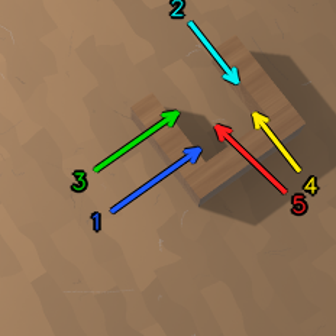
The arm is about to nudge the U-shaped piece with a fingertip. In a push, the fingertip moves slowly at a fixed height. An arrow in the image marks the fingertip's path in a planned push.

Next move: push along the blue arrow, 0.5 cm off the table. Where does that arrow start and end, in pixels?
From (112, 210) to (198, 149)

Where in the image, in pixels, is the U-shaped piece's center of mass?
(223, 129)

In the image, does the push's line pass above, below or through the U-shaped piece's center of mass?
Through it

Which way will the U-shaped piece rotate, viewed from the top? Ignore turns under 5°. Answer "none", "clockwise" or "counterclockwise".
none
